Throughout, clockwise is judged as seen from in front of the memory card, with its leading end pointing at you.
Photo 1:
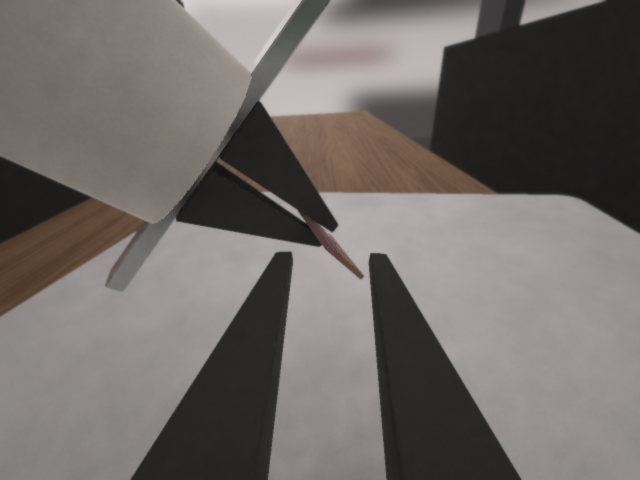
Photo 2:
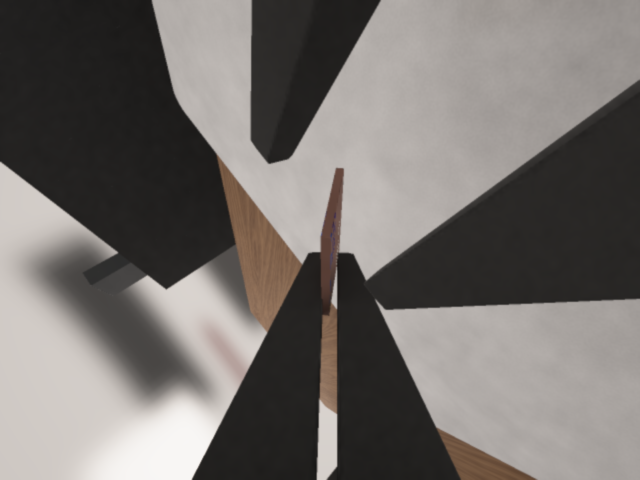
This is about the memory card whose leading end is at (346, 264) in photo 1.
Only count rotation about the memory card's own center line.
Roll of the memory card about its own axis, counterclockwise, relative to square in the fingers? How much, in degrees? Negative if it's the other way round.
-7.1
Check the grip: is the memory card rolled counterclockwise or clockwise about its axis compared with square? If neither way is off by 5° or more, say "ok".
clockwise
